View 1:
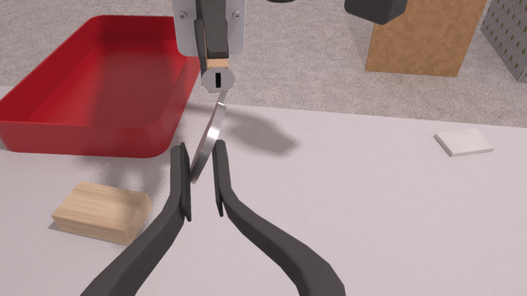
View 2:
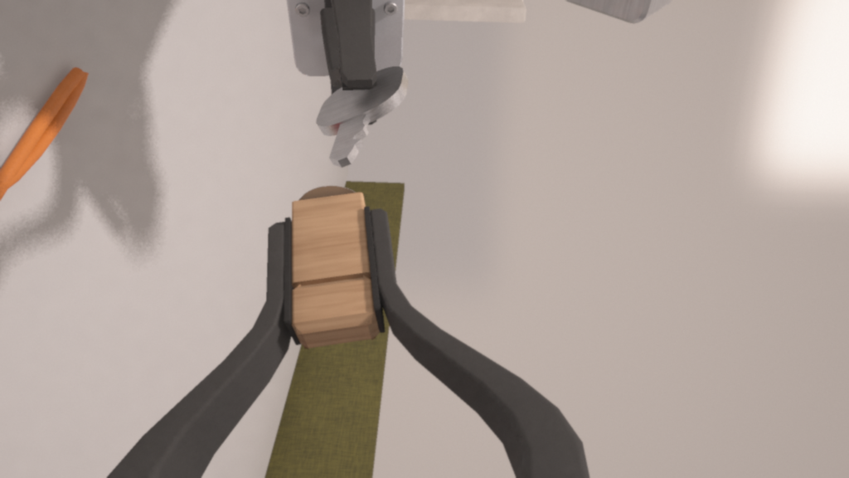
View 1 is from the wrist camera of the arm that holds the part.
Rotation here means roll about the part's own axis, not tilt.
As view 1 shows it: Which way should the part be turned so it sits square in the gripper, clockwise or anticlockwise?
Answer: anticlockwise

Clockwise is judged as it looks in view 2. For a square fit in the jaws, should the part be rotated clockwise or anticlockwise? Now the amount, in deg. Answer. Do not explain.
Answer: 29 degrees clockwise
